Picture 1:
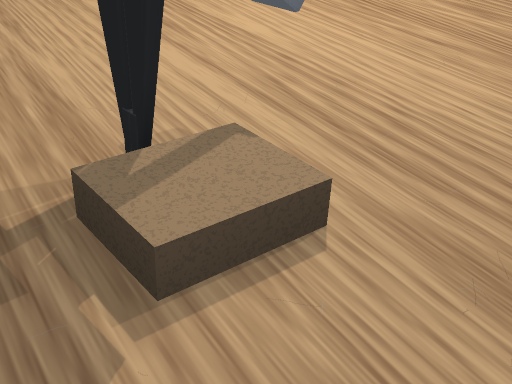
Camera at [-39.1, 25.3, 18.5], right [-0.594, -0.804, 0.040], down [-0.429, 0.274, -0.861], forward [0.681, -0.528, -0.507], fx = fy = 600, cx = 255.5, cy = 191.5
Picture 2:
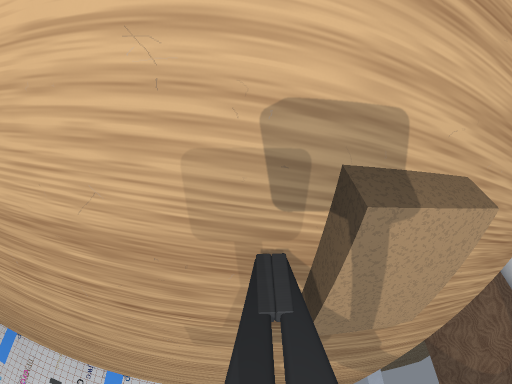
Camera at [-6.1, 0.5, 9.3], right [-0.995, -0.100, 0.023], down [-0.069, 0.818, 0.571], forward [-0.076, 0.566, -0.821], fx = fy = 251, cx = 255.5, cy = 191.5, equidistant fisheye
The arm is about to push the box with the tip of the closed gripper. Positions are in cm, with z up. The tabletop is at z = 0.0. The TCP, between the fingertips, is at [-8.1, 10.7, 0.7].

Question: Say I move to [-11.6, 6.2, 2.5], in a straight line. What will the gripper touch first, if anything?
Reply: The box

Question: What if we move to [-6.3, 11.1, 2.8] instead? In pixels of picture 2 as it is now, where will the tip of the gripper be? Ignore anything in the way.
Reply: [235, 295]

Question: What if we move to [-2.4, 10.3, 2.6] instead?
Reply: [154, 274]
